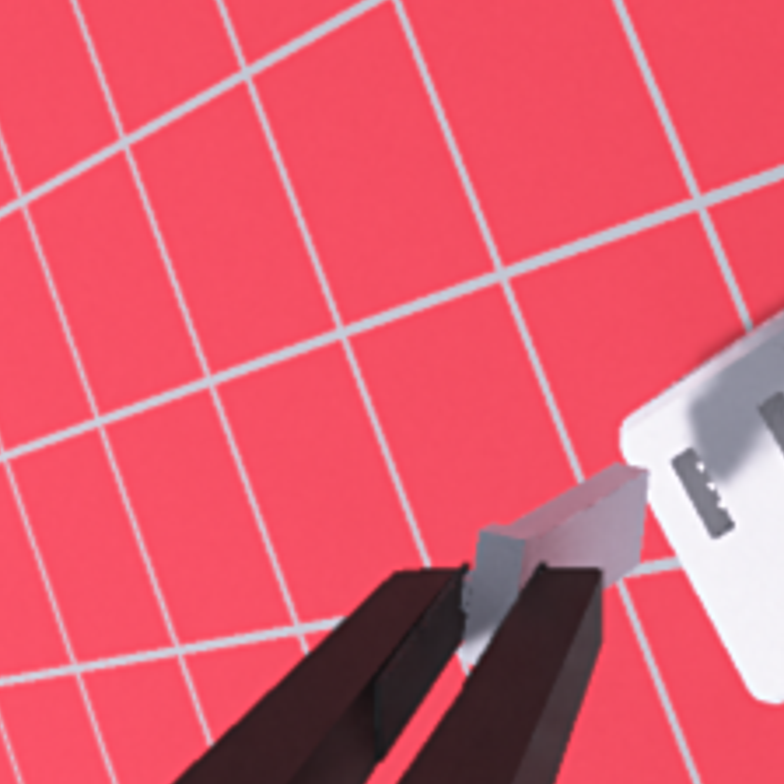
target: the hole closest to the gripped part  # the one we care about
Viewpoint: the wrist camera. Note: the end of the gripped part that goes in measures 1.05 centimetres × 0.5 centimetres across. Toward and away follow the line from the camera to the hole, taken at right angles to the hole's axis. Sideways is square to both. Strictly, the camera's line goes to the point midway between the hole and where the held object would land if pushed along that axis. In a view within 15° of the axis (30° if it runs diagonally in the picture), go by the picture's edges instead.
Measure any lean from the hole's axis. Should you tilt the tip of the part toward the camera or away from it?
toward
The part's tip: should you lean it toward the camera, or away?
toward
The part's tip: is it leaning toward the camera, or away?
away
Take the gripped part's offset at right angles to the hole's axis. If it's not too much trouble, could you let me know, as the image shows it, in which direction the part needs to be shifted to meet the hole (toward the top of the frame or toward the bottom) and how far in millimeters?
Toward the bottom of the frame, 3.8 mm
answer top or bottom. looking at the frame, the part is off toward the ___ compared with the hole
top
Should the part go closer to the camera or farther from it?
Closer
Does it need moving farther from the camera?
No.
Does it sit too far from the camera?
Yes.
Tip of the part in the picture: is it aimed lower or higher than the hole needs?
lower
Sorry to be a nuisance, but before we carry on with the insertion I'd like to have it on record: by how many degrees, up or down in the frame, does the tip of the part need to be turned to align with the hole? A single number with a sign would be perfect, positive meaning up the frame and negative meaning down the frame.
+4.3°
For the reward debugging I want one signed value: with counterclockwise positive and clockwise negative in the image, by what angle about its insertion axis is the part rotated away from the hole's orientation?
-36.2°
